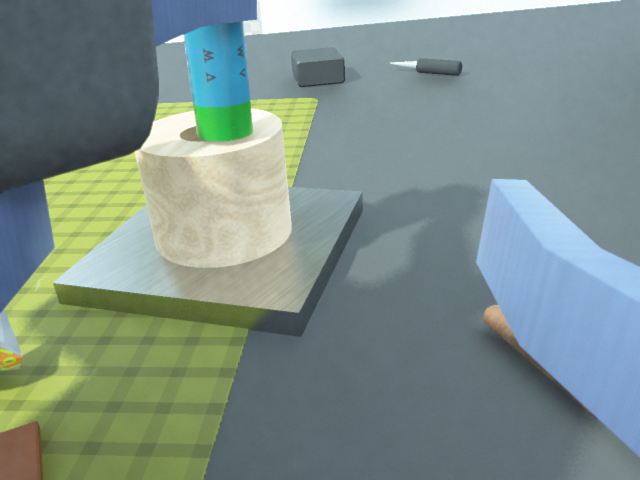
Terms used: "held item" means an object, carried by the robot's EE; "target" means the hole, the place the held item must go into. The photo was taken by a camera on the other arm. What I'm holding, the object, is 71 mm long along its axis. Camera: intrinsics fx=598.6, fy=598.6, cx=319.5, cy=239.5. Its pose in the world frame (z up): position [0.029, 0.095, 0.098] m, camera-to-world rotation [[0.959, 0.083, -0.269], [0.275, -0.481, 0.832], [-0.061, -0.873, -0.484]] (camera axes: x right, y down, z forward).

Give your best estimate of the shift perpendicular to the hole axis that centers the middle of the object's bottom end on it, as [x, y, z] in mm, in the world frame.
[-10.0, 4.9, 0.0]
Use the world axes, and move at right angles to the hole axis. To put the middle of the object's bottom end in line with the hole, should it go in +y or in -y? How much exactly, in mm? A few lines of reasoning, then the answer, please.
Move right ≈ -6.7 mm, along [0.89, 0.46, 0.00]
Move away from the camera ≈ 8.9 mm, along [-0.46, 0.89, 0.00]
y: -6.7 × 0.46 + 8.9 × 0.89 = 4.8 mm
Answer: 4.8 mm +y
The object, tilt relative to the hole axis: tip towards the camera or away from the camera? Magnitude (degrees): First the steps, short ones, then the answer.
If it were straight, the object would be seen about 72° from end-on
It's seen about 74° from end-on
Its back end leans 74 - 72 = 2° away from the camera, so its tip points towards the camera
Answer: 2° towards
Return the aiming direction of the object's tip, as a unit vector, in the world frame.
[-0.01, -0.04, -1.00]
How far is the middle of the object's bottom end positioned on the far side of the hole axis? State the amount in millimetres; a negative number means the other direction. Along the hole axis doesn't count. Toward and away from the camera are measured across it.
-8.9
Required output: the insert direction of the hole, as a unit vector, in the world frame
[0.00, 0.00, -1.00]
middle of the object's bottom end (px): [225, 133]
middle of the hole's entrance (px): [207, 132]
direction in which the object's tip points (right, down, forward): [0.04, 0.89, 0.45]
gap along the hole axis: 1.4 mm
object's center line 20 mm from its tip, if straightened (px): [217, 80]
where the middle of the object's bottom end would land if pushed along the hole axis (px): [226, 137]
